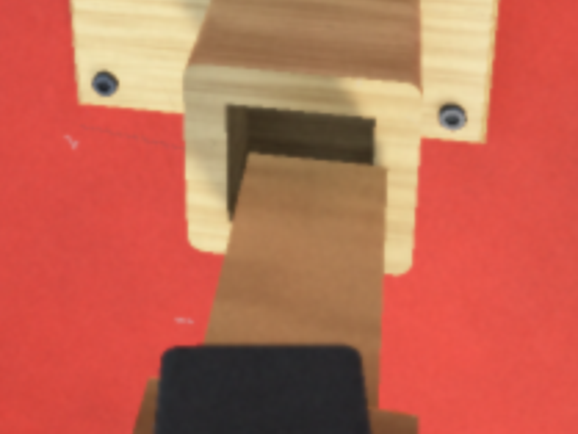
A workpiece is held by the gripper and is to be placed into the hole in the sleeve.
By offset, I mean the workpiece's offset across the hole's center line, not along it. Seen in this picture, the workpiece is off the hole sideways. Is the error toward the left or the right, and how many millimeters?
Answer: Toward the right, 2.9 mm
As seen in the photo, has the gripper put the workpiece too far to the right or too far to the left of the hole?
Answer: It has put it too far to the right.
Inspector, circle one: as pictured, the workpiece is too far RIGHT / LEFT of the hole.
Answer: Right
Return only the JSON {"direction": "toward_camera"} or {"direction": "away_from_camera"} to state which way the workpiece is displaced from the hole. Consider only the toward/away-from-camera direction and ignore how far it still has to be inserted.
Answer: {"direction": "away_from_camera"}
